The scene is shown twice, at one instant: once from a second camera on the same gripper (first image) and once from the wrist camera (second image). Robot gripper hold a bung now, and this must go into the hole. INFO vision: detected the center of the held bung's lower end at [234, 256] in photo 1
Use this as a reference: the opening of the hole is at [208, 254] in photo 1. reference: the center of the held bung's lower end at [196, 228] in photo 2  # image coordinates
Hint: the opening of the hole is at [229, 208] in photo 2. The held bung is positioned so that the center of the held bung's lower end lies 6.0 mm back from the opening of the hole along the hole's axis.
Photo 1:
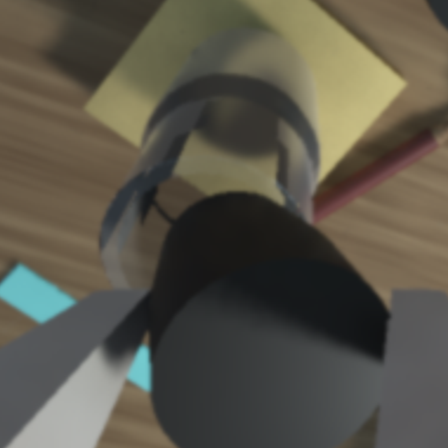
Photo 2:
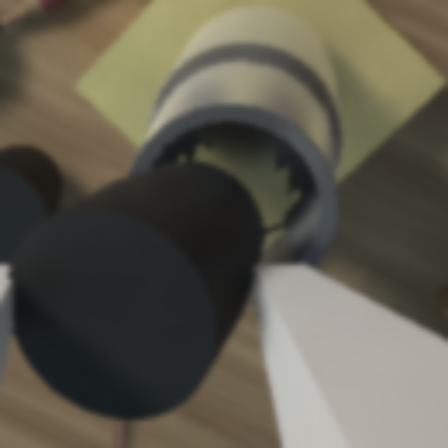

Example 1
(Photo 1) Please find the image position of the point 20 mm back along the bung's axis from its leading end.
[254, 306]
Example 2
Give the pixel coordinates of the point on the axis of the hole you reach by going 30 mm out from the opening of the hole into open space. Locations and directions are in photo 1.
[185, 343]
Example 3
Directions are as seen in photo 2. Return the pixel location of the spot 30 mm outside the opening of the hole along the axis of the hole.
[216, 266]
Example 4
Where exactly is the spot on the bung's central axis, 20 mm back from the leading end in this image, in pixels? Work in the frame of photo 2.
[155, 269]
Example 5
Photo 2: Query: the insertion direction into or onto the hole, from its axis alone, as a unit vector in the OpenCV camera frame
[0.15, -0.29, 0.95]
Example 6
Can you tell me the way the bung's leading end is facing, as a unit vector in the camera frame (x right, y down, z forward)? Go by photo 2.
[0.39, -0.30, 0.87]
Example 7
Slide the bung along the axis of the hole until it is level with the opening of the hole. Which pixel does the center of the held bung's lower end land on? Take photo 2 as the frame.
[199, 218]
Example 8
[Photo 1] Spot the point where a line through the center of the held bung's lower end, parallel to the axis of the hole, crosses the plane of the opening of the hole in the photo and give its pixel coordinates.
[236, 241]
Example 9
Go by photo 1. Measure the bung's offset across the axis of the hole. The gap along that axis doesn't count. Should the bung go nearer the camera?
No
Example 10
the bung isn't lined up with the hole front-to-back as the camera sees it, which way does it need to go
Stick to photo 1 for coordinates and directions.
back, away from the camera
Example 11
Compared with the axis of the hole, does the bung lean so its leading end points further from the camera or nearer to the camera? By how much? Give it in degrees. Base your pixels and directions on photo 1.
6 degrees further
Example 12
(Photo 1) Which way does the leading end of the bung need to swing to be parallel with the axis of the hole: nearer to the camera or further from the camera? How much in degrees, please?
6 degrees nearer
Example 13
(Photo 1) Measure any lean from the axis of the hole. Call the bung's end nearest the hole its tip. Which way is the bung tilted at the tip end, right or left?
Left
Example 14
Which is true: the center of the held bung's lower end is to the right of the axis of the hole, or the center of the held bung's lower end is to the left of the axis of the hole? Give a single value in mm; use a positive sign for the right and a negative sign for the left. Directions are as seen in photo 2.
-4.9
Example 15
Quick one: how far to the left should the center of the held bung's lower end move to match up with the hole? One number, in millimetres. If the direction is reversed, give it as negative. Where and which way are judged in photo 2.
-4.9
